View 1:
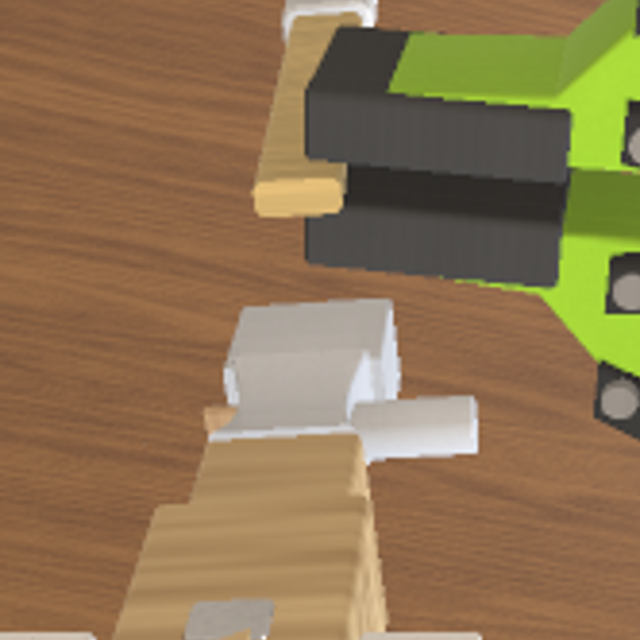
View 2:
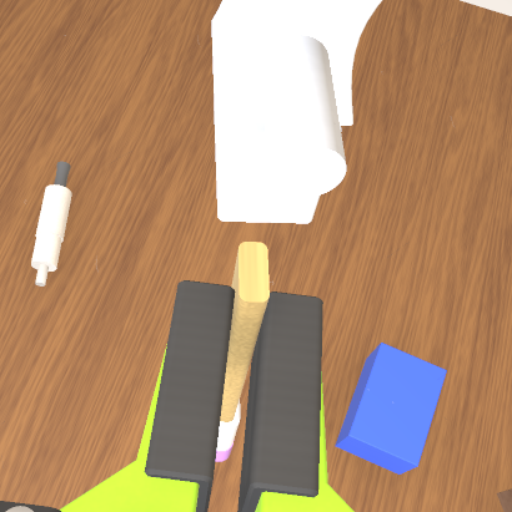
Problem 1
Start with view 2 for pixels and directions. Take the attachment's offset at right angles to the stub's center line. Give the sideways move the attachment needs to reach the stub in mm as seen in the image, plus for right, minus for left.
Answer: +1.8 mm

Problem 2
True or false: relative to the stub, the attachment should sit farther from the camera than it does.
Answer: True

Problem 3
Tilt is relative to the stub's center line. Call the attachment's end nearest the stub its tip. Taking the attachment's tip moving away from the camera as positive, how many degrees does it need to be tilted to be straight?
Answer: 3°

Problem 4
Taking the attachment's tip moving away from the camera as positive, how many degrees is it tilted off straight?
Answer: -3°

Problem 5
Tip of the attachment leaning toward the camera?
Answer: Yes
